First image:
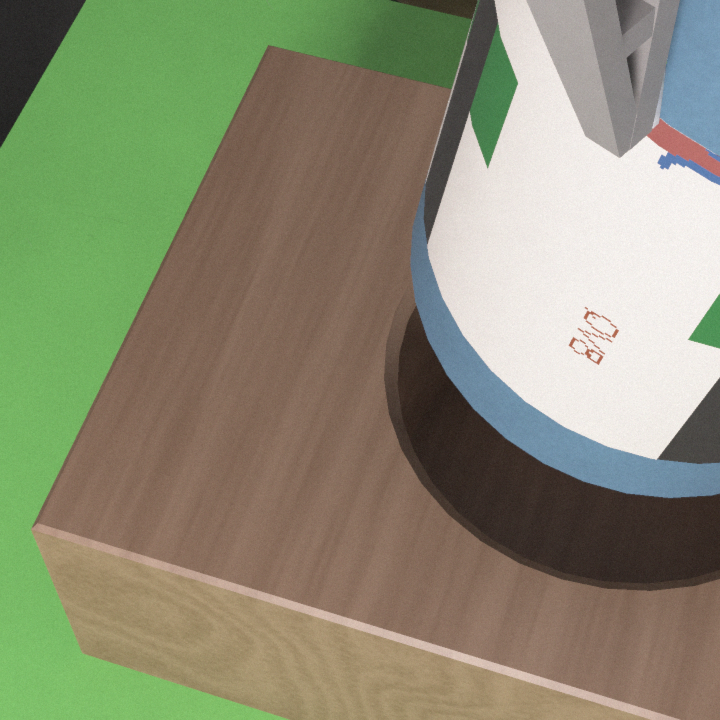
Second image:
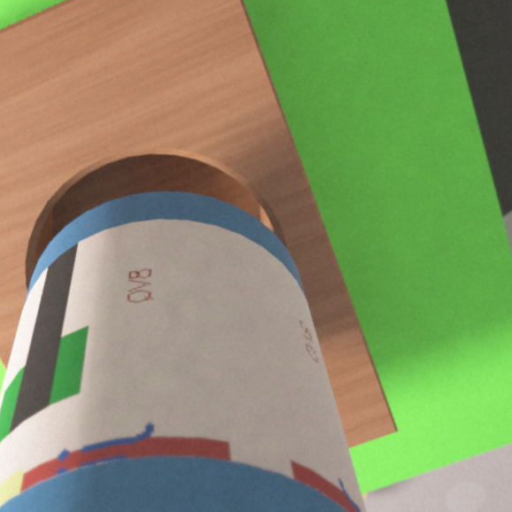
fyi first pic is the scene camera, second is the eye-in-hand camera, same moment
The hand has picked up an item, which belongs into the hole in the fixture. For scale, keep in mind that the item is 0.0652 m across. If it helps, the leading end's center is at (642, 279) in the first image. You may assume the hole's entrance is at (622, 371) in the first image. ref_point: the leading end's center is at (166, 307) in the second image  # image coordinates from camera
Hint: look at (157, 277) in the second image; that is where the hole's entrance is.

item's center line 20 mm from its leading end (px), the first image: (685, 206)
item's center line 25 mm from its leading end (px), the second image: (166, 378)
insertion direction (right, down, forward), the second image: [-0.02, -0.36, 0.93]
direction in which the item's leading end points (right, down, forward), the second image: [-0.01, -0.53, 0.85]
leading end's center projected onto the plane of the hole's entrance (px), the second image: (164, 273)
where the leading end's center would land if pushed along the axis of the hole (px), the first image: (624, 359)

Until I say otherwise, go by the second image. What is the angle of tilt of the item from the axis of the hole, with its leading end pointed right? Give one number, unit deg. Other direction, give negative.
0.8

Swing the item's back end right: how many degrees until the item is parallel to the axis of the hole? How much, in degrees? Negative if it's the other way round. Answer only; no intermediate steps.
0.8

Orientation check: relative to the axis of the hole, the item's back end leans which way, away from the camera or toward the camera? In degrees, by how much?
10.6 deg away

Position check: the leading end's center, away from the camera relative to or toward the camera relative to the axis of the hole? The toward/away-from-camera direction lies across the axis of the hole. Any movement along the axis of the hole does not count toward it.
toward
